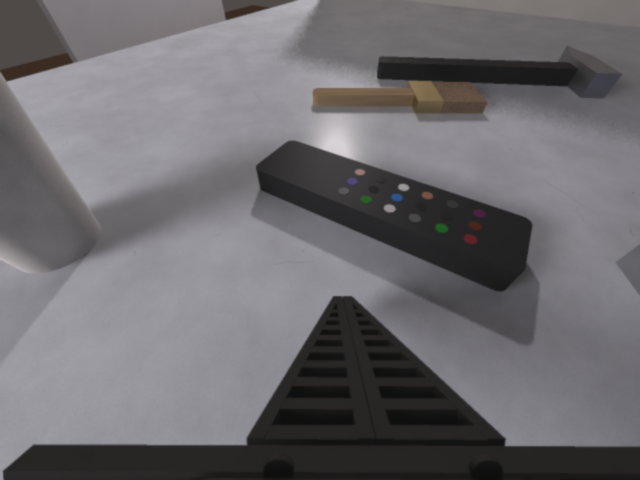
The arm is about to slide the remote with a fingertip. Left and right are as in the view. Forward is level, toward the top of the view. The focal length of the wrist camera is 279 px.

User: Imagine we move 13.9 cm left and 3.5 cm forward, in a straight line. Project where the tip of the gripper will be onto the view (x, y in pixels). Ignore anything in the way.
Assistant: (90, 252)

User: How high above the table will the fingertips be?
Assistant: 1.5 cm

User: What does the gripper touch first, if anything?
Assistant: Nothing

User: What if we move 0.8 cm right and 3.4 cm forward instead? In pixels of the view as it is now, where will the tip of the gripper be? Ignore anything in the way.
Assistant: (353, 252)

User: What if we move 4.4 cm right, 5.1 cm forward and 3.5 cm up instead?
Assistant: (428, 183)

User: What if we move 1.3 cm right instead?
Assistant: (369, 309)

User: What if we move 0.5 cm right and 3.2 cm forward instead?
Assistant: (348, 255)

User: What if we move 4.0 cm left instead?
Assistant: (258, 309)
